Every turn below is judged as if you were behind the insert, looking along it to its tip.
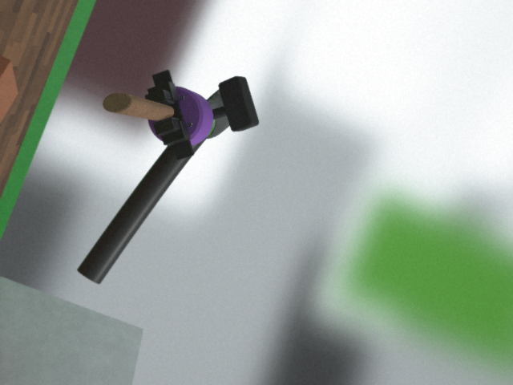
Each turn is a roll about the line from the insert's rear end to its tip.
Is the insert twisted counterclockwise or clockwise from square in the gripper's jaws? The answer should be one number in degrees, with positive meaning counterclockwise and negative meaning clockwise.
8
